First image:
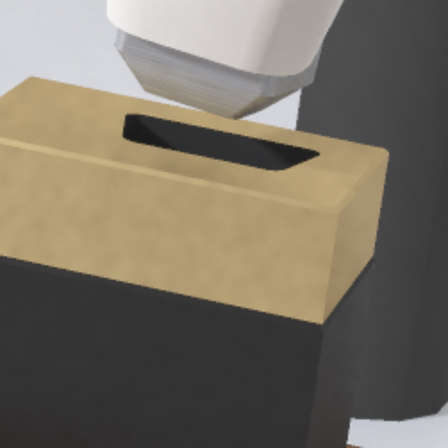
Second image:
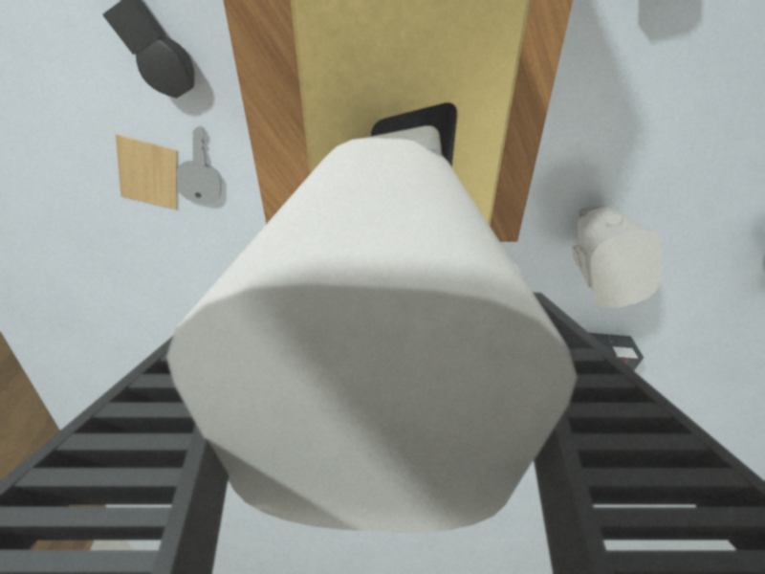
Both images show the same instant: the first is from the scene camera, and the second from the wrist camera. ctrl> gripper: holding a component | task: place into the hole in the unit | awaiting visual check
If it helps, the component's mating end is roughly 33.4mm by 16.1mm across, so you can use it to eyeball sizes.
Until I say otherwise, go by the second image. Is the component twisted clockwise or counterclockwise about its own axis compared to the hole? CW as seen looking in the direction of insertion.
clockwise
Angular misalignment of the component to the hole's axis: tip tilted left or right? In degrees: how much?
3° right
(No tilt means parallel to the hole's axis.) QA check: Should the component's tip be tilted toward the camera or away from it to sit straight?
The tip should be tilted 5° away from the camera.
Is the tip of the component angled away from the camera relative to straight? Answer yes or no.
no
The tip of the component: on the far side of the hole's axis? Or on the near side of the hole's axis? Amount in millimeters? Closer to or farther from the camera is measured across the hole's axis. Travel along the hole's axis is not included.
2.8 mm to the near side
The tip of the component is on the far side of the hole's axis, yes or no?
no
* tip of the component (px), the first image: (197, 98)
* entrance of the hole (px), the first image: (213, 143)
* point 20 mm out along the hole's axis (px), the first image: (228, 25)
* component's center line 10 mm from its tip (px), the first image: (210, 40)
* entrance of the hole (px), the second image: (411, 186)
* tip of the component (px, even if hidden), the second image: (386, 194)
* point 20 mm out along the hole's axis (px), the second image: (416, 237)
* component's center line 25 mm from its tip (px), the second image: (380, 286)
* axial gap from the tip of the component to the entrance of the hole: 8.5 mm
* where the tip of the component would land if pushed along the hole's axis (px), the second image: (386, 175)
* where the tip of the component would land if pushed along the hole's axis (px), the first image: (190, 148)
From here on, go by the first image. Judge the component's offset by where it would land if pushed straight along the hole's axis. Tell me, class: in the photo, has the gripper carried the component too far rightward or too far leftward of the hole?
It has carried it too far leftward.
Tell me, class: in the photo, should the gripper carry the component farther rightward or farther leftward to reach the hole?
It should carry it farther rightward.
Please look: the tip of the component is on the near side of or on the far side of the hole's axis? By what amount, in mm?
4.5 mm to the near side
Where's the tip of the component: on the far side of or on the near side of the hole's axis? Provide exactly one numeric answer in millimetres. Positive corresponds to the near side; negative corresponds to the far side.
4.5
